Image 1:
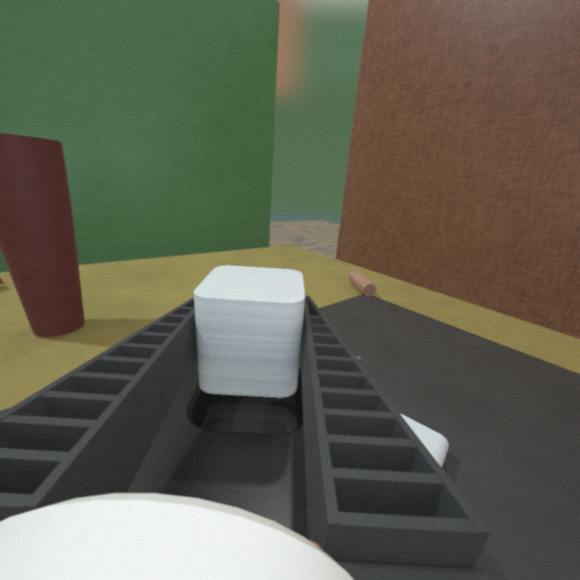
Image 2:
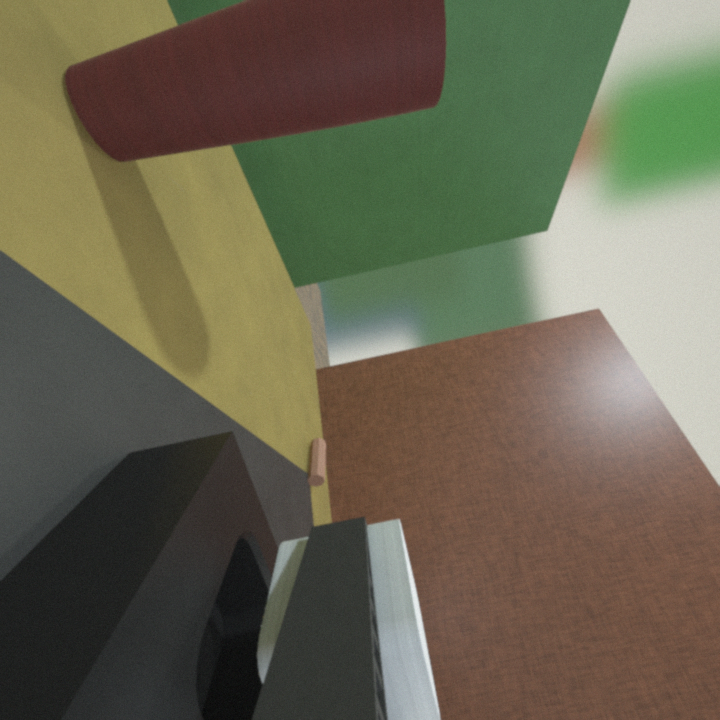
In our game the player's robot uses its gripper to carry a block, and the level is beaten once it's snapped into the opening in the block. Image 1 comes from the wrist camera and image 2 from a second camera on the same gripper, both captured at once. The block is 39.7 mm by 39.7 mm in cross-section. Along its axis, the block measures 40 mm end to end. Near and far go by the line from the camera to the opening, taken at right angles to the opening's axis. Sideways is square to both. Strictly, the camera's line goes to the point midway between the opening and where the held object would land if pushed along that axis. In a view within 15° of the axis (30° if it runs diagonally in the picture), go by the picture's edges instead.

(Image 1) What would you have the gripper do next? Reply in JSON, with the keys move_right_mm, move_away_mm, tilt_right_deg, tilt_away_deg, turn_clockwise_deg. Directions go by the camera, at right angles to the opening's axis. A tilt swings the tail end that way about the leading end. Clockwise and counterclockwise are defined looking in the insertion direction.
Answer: {"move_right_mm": 0.0, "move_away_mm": 0.0, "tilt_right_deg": 0, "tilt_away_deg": 0, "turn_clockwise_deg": 0}

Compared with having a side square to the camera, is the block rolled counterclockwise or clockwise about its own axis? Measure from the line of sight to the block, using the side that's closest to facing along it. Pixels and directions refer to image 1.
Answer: clockwise
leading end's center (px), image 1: (252, 365)
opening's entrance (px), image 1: (252, 387)
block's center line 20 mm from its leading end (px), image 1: (253, 325)
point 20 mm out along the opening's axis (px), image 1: (253, 351)
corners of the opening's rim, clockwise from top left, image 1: (214, 356), (300, 361), (304, 431), (183, 424)
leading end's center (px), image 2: (289, 632)
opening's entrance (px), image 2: (250, 639)
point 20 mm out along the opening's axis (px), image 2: (312, 628)
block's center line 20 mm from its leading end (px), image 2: (352, 620)
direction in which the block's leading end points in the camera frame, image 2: [-0.98, 0.21, 0.05]
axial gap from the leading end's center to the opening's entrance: 12.6 mm
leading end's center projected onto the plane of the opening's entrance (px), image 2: (250, 639)
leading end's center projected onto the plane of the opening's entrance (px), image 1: (252, 387)
